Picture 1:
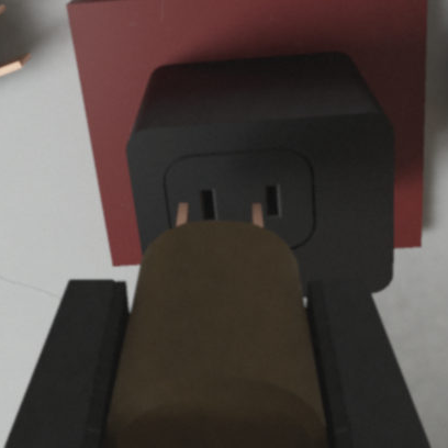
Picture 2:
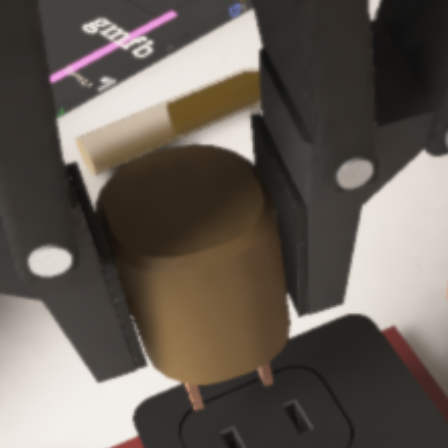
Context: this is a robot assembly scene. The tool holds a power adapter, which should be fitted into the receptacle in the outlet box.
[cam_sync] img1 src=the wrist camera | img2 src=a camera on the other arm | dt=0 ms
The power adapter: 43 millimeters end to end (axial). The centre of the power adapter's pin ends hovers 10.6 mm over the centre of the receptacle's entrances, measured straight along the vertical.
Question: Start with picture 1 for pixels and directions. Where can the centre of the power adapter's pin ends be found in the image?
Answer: (220, 217)
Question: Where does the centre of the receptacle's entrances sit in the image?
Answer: (240, 203)
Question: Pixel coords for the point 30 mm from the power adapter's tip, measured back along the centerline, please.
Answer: (217, 368)
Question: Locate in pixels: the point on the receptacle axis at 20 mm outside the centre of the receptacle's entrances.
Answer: (243, 278)
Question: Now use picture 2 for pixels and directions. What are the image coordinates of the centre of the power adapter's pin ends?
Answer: (229, 384)
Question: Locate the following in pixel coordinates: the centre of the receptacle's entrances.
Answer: (266, 430)
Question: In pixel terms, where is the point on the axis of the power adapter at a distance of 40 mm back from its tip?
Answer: (186, 213)
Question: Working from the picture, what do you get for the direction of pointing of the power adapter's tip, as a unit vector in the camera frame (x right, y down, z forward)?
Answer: [0.02, 0.57, 0.82]
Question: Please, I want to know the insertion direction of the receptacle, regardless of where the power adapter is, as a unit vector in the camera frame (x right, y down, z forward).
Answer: [0.02, 0.57, 0.82]
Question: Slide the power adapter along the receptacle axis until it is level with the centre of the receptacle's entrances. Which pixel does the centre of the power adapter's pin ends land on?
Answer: (237, 418)
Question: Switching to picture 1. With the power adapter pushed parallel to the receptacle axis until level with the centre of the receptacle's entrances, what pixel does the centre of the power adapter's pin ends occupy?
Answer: (220, 183)
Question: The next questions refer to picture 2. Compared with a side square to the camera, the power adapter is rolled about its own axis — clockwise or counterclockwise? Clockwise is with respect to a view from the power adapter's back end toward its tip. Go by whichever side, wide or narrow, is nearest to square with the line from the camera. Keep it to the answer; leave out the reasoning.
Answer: Counterclockwise
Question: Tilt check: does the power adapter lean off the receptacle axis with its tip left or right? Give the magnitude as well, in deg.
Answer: 0.0°
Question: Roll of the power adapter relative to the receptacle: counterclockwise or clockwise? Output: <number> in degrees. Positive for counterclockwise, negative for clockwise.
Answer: -5.1
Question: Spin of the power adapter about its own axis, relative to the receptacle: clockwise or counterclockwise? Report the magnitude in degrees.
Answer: Clockwise, 5.1°
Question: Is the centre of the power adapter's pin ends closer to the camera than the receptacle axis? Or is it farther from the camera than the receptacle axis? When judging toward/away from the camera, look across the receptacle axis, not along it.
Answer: Farther
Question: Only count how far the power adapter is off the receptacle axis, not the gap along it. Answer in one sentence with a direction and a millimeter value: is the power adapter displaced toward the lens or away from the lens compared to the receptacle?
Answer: It is displaced 4.1 mm away from the lens.
